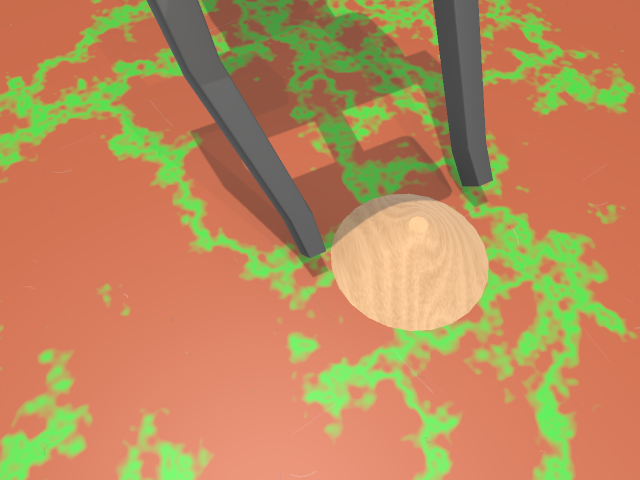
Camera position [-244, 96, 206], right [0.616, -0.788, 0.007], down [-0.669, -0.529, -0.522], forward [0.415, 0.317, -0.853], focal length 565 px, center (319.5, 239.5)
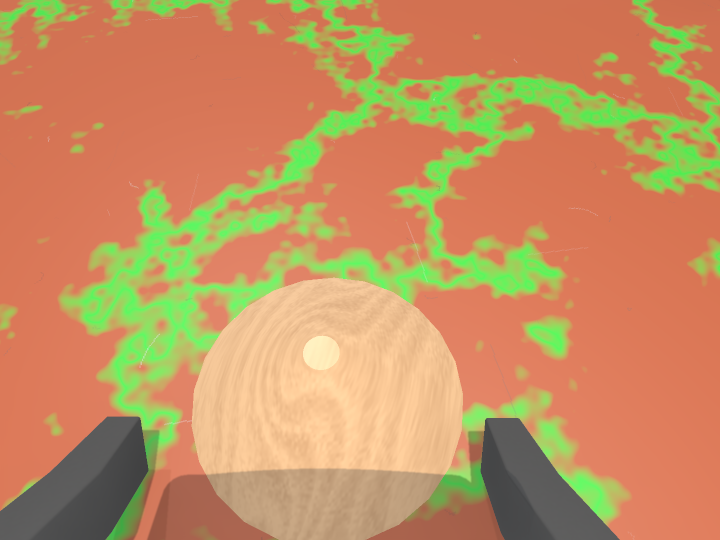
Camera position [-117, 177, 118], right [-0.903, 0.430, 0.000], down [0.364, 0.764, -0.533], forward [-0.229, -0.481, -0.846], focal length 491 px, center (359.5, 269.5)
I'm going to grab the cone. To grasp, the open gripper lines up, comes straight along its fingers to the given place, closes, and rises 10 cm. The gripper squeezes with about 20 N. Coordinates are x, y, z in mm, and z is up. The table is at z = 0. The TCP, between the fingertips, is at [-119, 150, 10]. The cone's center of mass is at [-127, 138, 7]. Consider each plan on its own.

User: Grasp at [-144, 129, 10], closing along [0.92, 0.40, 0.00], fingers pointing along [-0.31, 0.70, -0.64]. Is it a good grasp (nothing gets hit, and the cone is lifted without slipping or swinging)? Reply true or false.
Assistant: false

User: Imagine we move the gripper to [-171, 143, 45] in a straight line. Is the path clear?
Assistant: Yes

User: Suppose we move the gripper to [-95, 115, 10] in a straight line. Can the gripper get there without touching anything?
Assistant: No
